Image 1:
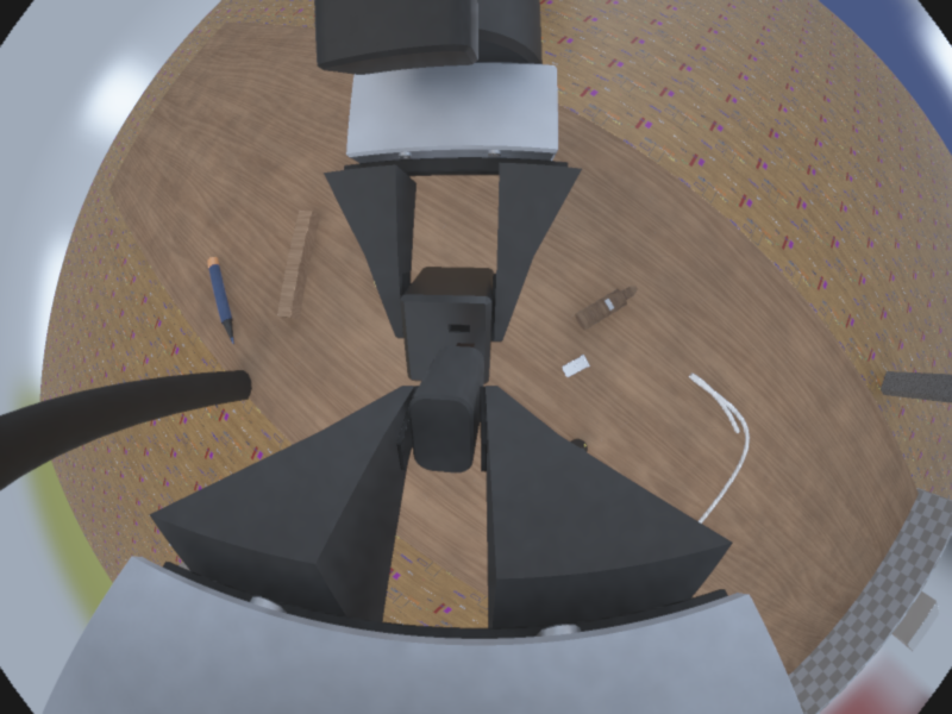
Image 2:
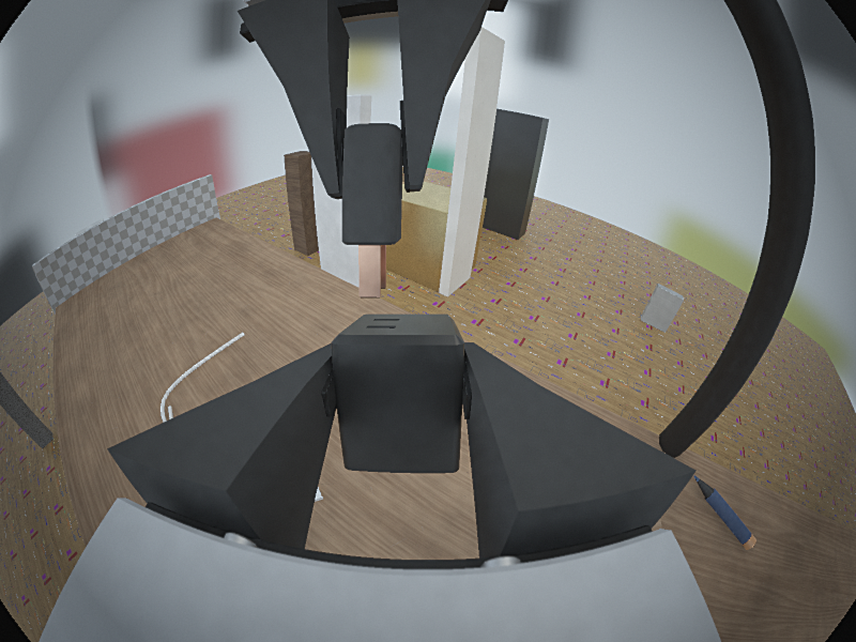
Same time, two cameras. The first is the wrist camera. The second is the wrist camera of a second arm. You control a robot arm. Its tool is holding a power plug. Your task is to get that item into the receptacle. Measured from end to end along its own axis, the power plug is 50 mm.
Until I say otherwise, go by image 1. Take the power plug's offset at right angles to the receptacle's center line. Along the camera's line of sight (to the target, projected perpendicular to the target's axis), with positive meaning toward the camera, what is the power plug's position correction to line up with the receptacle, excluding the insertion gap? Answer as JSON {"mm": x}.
{"mm": 2}
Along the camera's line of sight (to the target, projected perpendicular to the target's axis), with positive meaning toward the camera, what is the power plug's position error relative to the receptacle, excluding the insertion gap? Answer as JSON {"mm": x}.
{"mm": -2}
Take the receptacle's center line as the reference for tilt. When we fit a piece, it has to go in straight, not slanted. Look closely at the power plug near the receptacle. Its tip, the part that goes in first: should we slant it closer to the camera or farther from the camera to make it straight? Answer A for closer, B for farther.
A
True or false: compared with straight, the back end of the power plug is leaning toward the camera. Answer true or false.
true
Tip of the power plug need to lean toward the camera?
Yes
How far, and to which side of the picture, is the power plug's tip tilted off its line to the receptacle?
3° to the right
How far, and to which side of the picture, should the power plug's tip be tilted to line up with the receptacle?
3° to the left
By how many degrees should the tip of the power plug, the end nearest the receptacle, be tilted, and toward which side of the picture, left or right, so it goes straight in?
3° to the left
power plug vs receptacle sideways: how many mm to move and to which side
4 mm, left
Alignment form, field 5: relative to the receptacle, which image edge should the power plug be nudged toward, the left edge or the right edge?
Left edge
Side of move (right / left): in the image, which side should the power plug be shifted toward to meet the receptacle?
Left
